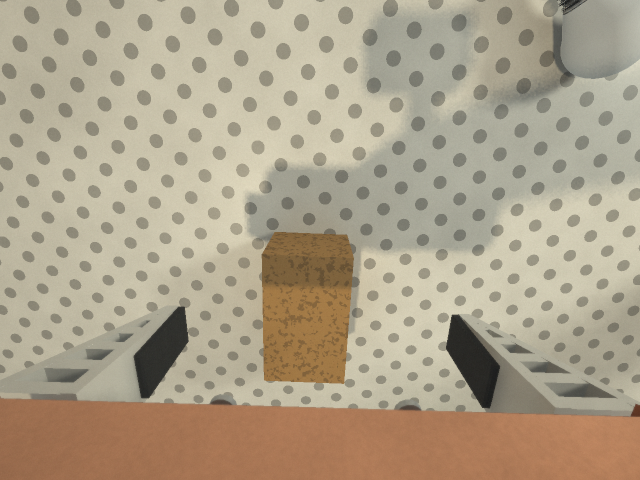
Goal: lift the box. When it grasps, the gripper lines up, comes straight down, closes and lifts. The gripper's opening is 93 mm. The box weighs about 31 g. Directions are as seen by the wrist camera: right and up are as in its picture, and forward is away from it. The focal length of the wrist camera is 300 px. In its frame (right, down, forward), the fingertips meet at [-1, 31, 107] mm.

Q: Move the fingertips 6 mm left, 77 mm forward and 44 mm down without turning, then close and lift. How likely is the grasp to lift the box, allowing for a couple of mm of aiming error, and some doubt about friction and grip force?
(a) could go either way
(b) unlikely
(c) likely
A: a

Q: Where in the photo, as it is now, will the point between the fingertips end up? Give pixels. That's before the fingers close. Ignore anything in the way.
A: [309, 363]

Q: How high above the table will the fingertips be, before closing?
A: 19 mm
